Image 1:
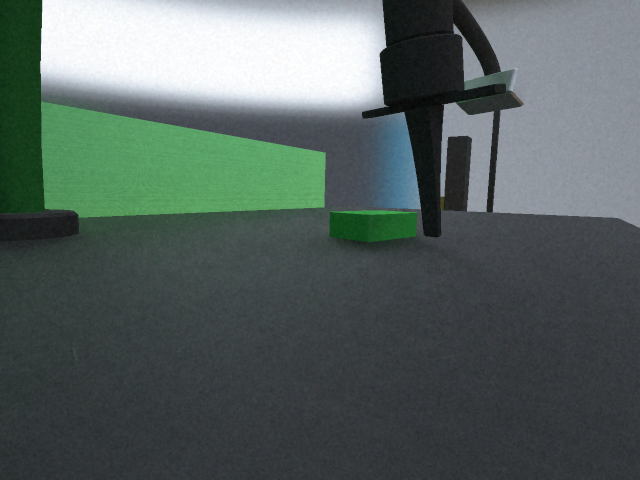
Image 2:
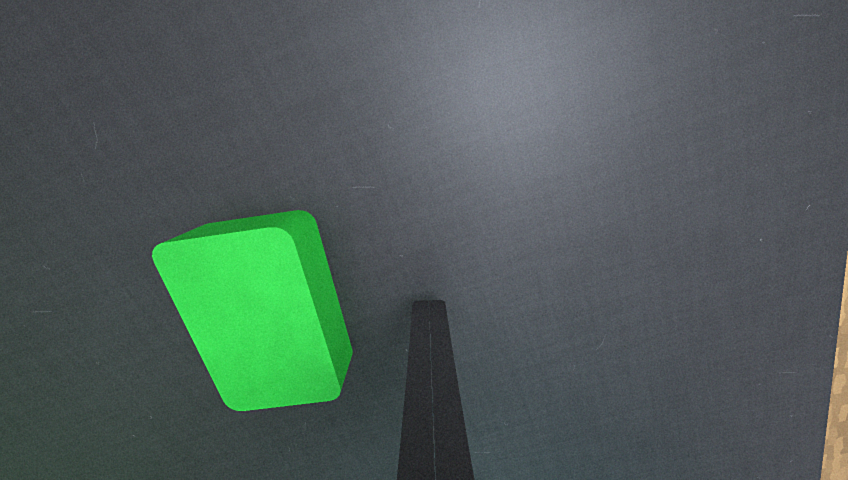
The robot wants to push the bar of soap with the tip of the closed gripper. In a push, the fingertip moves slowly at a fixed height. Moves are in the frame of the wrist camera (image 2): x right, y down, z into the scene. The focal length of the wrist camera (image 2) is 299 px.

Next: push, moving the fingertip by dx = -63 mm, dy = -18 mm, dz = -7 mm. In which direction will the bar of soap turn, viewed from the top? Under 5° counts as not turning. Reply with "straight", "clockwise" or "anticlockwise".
anticlockwise

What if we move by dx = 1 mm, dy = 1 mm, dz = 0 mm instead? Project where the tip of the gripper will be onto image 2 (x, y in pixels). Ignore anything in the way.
(430, 305)

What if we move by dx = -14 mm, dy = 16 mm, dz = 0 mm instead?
(396, 340)

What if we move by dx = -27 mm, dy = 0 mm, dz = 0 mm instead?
(366, 303)
